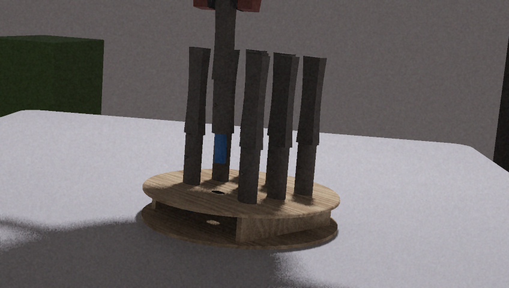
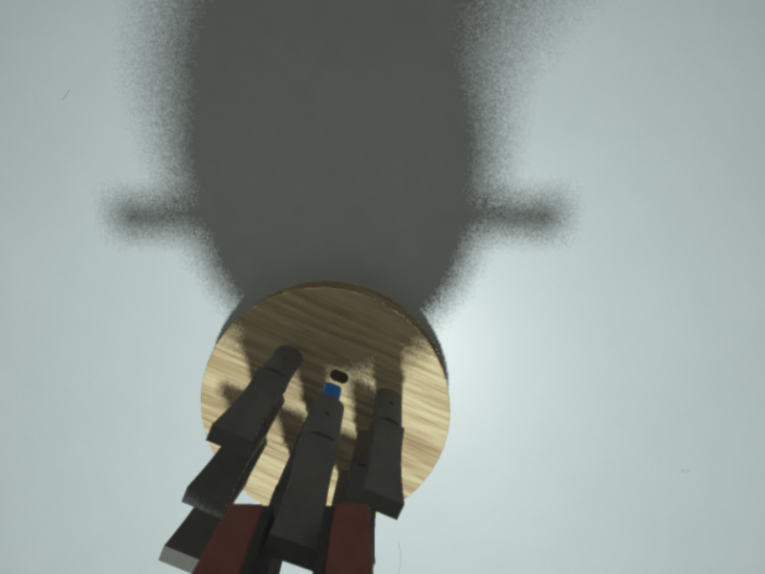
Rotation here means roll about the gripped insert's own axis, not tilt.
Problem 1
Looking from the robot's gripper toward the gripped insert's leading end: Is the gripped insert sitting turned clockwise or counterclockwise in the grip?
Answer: clockwise

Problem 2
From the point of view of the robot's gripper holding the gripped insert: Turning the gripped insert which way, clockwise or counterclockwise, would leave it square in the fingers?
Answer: counterclockwise

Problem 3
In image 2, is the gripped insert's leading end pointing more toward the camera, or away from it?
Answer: away

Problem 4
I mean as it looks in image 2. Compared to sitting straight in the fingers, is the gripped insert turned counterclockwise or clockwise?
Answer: clockwise
